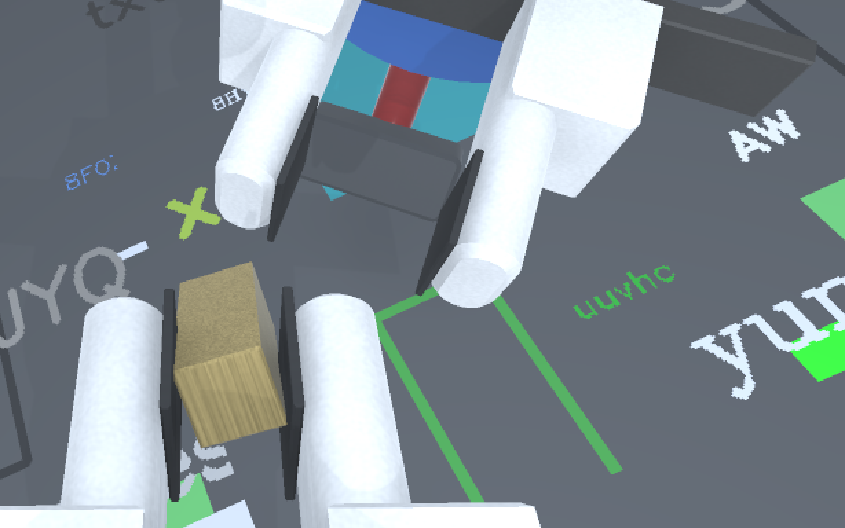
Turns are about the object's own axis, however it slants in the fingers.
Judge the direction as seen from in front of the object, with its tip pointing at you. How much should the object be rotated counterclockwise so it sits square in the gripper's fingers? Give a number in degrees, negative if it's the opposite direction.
17
